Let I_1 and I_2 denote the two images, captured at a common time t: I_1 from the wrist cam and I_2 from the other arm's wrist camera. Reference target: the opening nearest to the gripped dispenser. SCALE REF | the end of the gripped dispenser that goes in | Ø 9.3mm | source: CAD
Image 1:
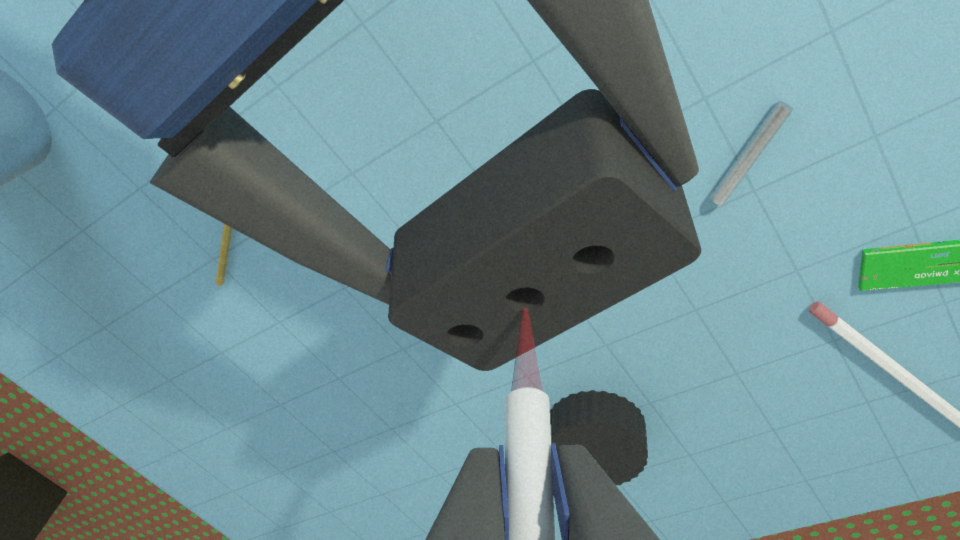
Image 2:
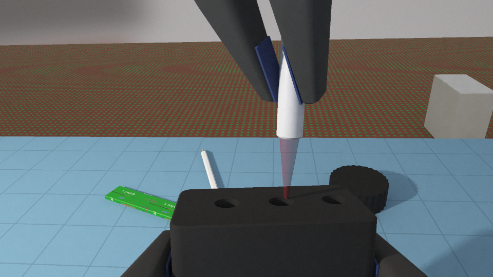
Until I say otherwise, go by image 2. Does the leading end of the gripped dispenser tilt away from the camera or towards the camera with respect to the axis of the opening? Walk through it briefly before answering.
If it were straight, the gripped dispenser would be seen about 70° from end-on
It's seen about 68° from end-on
Its tail end leans 70 - 68 = 2° towards the camera, so its leading end points away from the camera
So: Away
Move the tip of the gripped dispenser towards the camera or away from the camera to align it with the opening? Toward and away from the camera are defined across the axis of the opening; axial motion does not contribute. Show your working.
Image 2: leading end at (286, 198), opening at (281, 201)
Image 1: leading end at (525, 309), opening at (524, 299)
Let g be the gap along the axis, d the offset away from image 2's camera, and s the offset to the right in image 2
s ≈ 2.4 mm
In image 2 it looks 1.6 mm out along the axis: 0.93 g + 0.36 d = 1.6
In image 1 it looks -0.2 mm across the axis (right is positive): 0.48 d - 0.88 s = -0.2
Solving: g = 0.2 mm, d = 4.0 mm
So: Towards
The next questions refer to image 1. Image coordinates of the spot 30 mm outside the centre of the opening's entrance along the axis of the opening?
(532, 386)
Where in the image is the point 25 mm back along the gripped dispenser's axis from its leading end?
(526, 379)
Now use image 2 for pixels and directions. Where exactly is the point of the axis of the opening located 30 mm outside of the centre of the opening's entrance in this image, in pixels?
(281, 139)
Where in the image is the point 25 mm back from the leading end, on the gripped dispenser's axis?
(288, 148)
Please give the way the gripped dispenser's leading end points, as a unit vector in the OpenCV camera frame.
[-0.03, 0.97, 0.22]
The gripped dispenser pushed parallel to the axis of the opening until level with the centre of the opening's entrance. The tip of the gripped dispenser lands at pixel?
(286, 198)
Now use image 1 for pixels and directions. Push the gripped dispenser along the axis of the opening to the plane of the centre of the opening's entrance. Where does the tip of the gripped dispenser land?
(525, 309)
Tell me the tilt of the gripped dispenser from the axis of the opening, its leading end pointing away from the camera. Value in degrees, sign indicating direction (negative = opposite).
0
